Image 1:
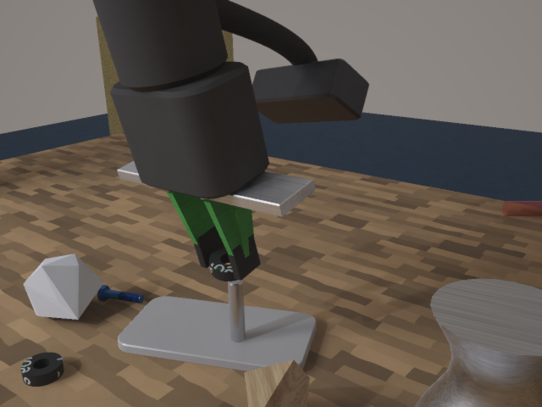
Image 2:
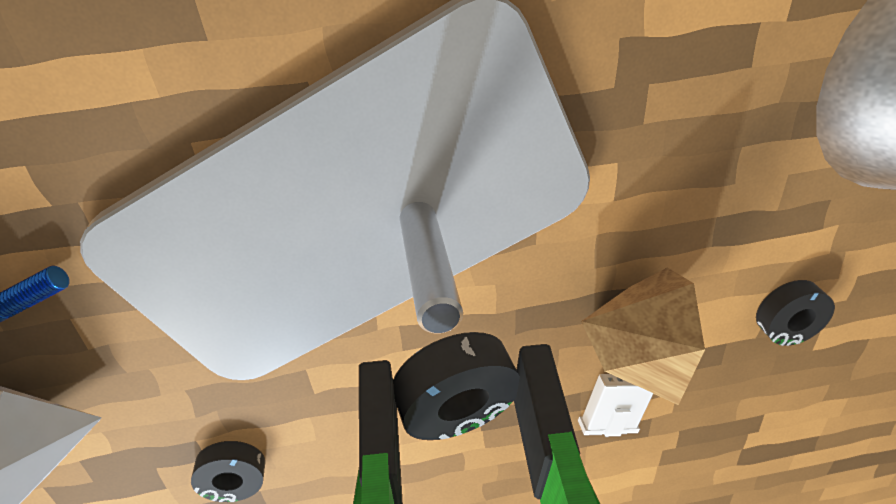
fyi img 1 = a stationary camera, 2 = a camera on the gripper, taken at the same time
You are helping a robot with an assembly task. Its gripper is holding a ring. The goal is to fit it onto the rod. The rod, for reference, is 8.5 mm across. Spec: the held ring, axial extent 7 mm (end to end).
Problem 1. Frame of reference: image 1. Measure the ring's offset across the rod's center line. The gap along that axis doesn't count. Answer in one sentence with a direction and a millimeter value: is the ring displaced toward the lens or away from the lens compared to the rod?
It is displaced 2.6 mm toward the lens.
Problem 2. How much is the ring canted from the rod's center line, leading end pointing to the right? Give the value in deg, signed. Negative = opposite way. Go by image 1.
1
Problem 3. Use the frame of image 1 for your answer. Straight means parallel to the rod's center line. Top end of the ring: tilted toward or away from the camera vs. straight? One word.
toward
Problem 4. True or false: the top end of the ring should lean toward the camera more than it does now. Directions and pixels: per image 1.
False
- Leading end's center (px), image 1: (229, 268)
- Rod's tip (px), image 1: (235, 281)
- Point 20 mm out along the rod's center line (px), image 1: (233, 247)
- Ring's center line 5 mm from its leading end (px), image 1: (229, 261)
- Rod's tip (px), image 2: (440, 318)
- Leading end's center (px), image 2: (448, 370)
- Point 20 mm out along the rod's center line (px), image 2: (460, 404)
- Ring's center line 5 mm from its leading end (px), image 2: (459, 394)
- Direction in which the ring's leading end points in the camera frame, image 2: [-0.34, -0.68, 0.65]
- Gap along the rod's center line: 9.0 mm
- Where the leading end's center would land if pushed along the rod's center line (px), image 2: (441, 334)
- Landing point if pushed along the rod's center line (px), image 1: (230, 283)
